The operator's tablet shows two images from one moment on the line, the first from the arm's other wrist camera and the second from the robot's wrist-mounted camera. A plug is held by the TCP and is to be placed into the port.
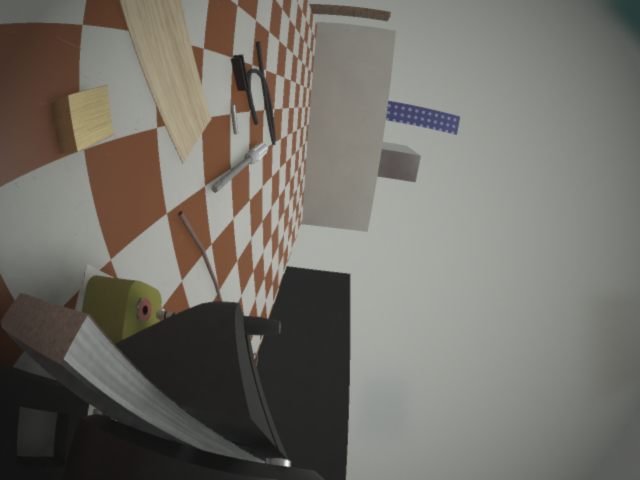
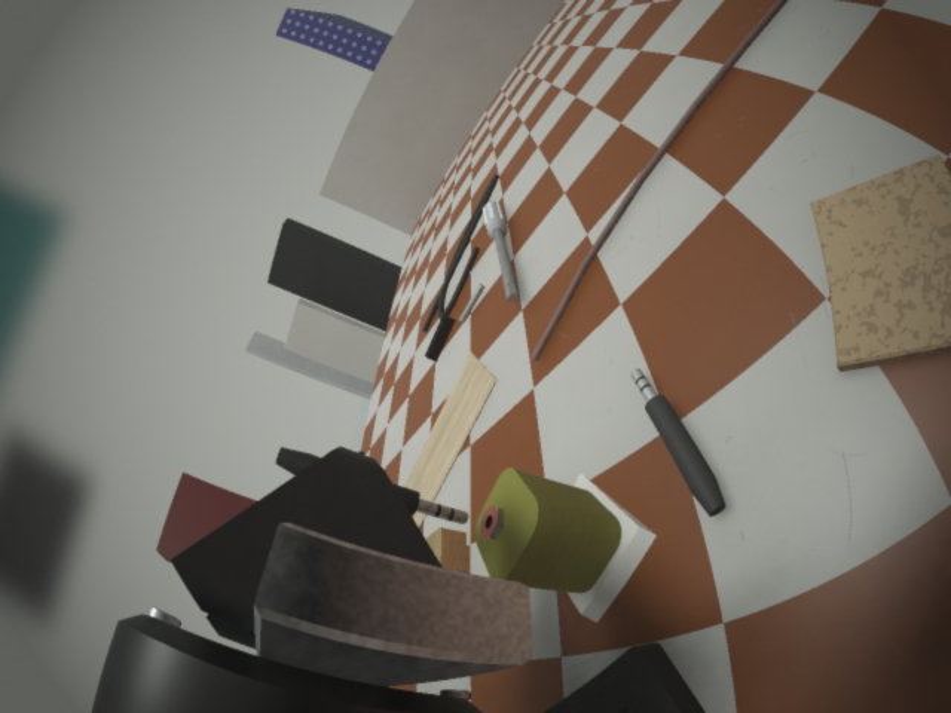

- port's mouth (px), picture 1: (145, 310)
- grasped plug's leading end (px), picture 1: (157, 314)
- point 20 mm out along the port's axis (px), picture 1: (186, 316)
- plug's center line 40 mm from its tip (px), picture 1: (254, 325)
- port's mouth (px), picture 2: (488, 521)
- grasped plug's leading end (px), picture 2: (466, 518)
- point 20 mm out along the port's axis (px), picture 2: (417, 502)
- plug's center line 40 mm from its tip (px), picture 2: (312, 469)
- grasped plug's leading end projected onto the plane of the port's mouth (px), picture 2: (489, 524)
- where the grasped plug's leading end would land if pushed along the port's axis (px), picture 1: (144, 312)

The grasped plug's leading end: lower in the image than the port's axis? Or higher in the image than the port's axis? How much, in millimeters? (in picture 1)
lower, 0.9 mm

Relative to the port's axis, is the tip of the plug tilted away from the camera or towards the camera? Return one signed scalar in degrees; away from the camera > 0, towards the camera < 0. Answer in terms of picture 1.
0
